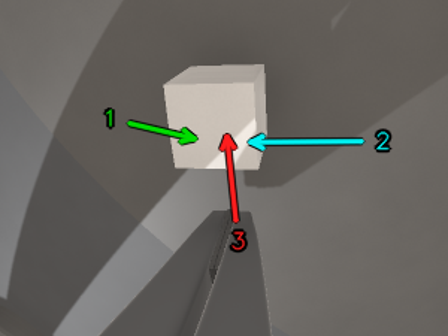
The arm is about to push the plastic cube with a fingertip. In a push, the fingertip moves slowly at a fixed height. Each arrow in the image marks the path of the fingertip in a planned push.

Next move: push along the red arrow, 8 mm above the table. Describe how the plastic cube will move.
It slides along with almost no turn.
